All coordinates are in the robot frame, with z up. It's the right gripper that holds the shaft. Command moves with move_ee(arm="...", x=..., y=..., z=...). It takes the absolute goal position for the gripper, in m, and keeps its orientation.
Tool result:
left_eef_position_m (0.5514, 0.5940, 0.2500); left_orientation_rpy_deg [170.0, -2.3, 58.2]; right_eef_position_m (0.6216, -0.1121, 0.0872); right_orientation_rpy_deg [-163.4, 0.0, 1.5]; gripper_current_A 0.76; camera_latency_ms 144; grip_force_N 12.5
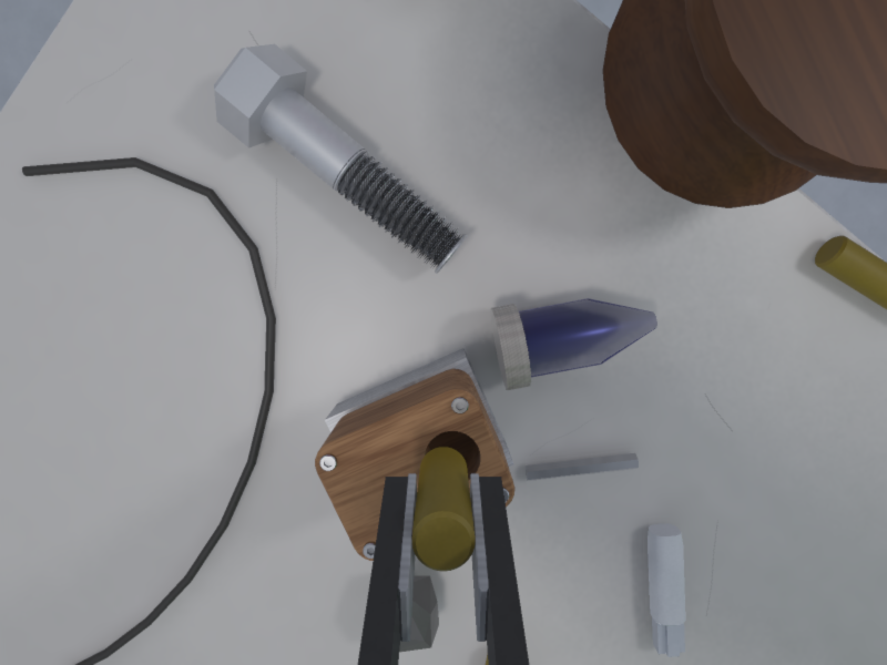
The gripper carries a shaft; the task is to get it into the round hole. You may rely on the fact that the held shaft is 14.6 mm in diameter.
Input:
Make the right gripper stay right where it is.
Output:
move_ee(arm="right", x=0.6216, y=-0.1121, z=0.0872)
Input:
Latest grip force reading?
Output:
12.5 N
